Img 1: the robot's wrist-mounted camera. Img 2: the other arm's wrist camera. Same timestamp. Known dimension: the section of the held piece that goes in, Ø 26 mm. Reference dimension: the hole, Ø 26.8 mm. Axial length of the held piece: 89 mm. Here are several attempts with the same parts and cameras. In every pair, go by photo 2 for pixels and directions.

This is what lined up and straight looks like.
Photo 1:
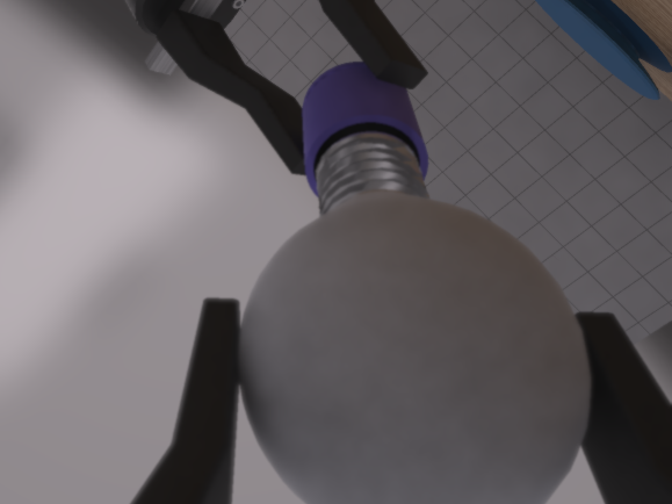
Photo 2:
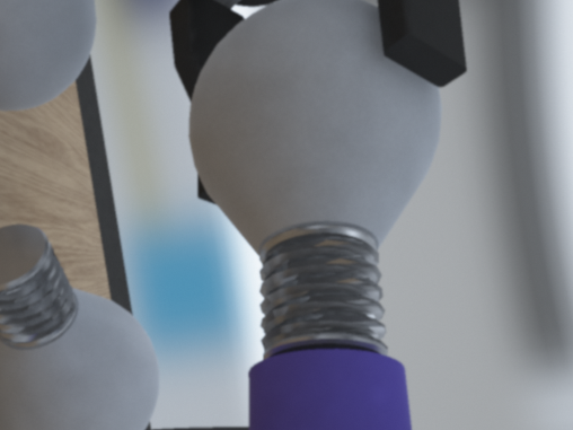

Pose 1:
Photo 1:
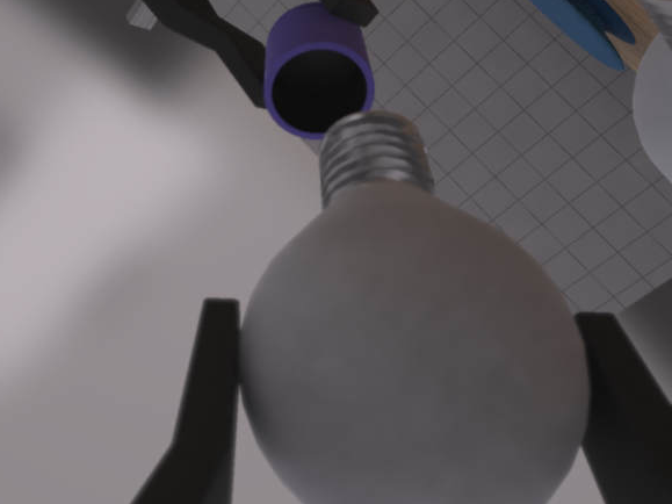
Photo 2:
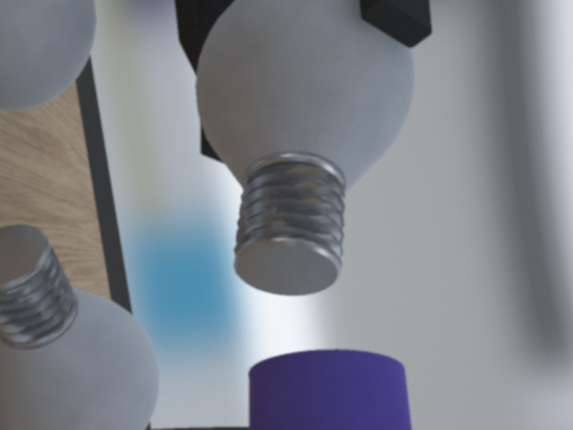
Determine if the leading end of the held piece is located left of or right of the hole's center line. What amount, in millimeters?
Left, 7.2 mm
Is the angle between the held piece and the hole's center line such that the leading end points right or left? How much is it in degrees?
Left, 6 degrees
